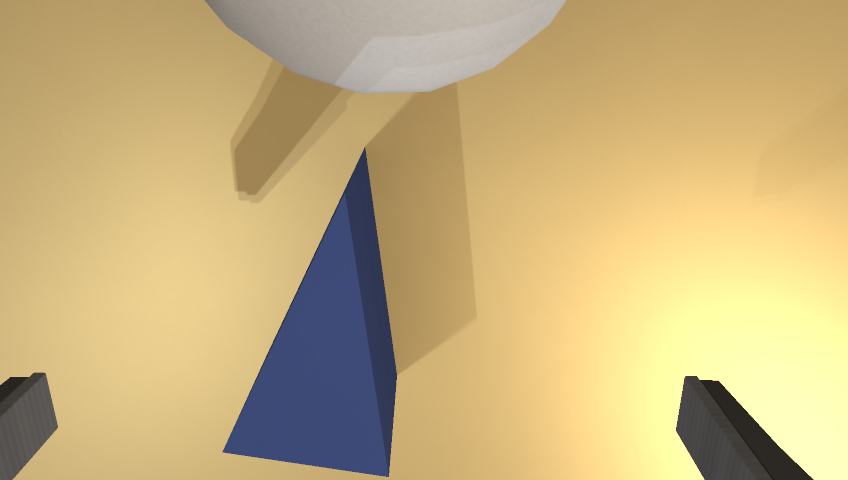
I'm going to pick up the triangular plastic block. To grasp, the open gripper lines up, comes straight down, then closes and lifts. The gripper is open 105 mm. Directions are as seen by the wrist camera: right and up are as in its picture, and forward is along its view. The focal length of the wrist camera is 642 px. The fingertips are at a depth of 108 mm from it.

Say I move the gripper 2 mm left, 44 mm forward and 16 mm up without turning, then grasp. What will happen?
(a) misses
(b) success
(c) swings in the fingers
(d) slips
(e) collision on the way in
b

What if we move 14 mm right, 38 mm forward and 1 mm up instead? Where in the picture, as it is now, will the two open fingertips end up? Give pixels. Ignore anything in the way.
[211, 351] and [672, 353]
